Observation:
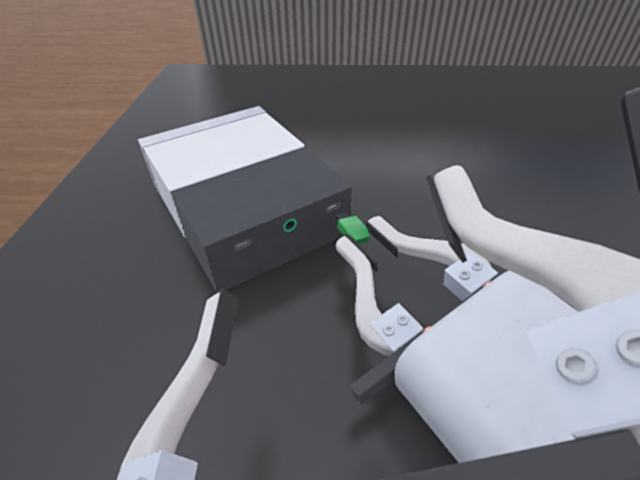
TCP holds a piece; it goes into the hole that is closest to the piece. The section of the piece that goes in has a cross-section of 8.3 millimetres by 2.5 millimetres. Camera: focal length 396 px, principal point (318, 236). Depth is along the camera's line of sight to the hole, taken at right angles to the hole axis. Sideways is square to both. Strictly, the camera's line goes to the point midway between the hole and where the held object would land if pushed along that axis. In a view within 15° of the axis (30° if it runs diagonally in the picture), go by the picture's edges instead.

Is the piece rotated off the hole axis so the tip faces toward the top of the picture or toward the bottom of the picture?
up
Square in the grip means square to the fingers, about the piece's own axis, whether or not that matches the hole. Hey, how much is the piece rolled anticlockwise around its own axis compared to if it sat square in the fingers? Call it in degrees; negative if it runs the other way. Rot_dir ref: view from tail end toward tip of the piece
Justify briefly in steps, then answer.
Across its tip, its midline runs from (335, 216) to (347, 213)
Square in the fingers, that would run from (335, 217) to (347, 211)
So it's rolled about 19° clockwise
So: -19
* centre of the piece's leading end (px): (341, 214)
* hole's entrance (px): (333, 207)
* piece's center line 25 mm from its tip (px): (362, 240)
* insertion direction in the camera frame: [-0.53, -0.57, 0.62]
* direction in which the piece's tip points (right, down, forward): [-0.44, -0.61, 0.66]
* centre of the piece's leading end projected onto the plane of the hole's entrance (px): (333, 207)
